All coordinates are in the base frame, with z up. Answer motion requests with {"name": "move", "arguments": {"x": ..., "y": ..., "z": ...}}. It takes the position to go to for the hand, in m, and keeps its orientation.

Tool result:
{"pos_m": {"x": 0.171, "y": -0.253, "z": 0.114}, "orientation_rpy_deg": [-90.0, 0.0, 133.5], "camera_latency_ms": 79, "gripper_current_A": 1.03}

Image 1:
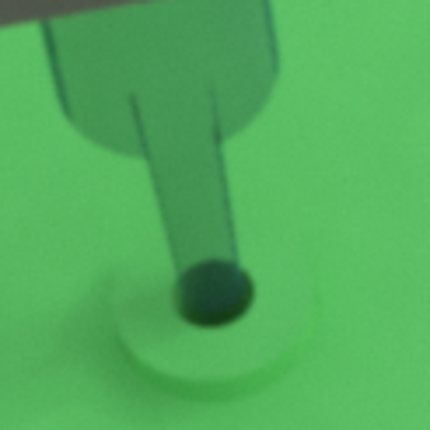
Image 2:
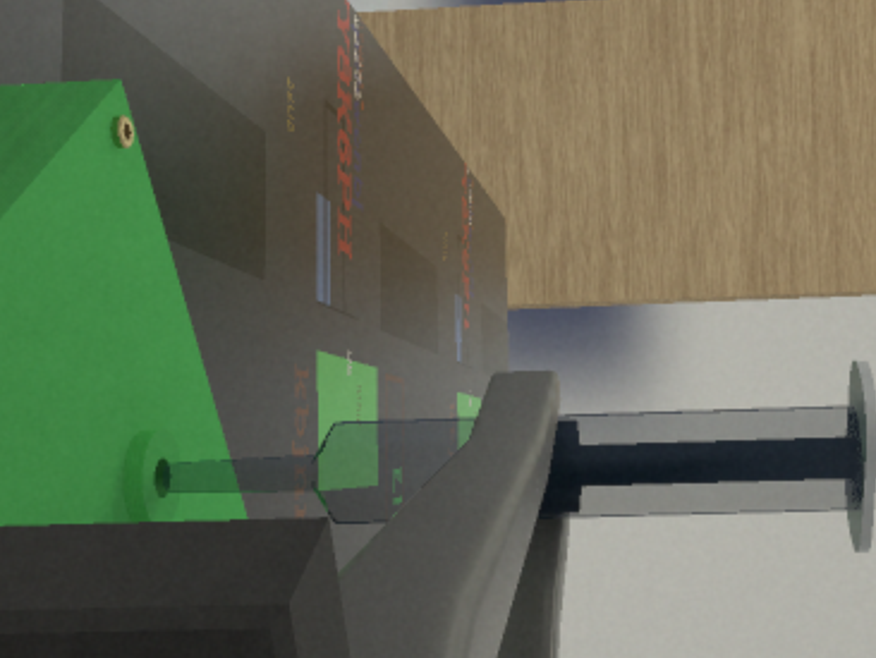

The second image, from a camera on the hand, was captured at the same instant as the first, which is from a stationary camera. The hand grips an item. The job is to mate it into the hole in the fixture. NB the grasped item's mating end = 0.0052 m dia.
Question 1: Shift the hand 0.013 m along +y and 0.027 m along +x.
{"name": "move", "arguments": {"x": 0.198, "y": -0.240, "z": 0.114}}
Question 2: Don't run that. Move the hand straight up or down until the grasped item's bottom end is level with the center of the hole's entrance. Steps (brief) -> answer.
Now at {"x": 0.171, "y": -0.253, "z": 0.114}
Move by {"x": 0.000, "y": 0.000, "z": -0.001}
x: 0.171 + 0.000 = 0.171
y: -0.253 + 0.000 = -0.253
z: 0.114 - 0.001 = 0.113
=> {"name": "move", "arguments": {"x": 0.171, "y": -0.253, "z": 0.113}}
